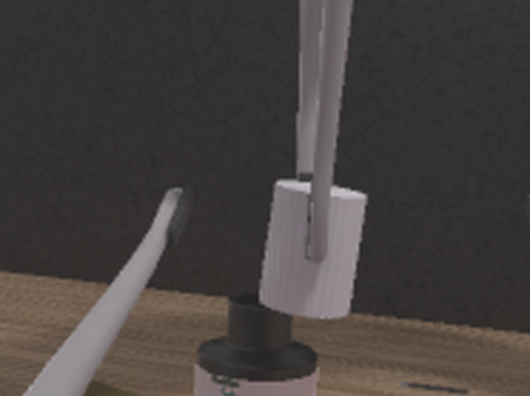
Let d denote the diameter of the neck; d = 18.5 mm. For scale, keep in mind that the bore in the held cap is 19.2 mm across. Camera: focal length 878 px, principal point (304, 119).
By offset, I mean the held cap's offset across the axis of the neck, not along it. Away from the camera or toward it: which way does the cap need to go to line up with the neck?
away
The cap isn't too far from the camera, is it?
No, it isn't.
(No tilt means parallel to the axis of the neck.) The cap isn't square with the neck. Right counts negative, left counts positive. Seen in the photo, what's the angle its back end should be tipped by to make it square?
5°
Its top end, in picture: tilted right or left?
right
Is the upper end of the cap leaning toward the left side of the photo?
No
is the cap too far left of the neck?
no
